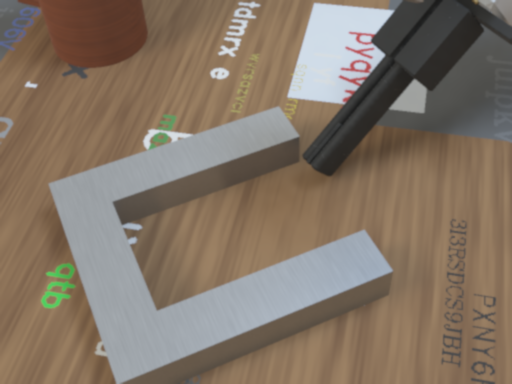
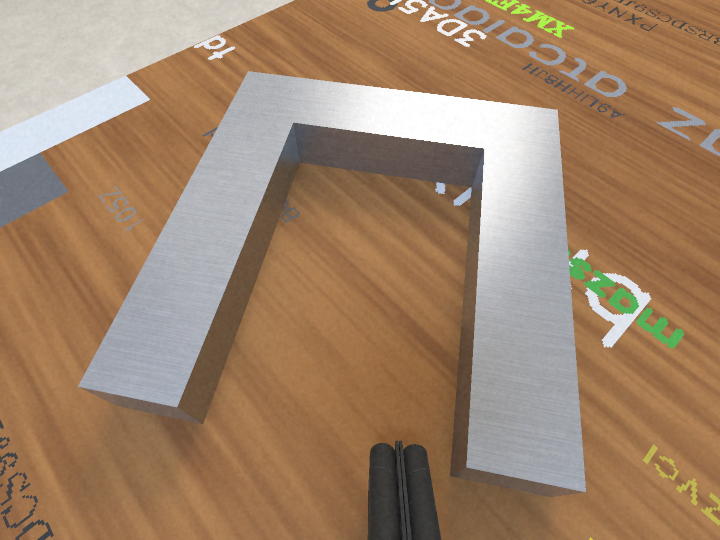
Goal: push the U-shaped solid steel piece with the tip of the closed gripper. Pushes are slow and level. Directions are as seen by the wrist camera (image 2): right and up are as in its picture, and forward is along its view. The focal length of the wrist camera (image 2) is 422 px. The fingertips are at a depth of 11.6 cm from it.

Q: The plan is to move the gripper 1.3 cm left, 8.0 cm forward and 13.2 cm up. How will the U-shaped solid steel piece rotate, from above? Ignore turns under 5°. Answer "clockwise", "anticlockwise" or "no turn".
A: no turn

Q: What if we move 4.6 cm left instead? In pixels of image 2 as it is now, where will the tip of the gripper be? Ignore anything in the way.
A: (228, 469)
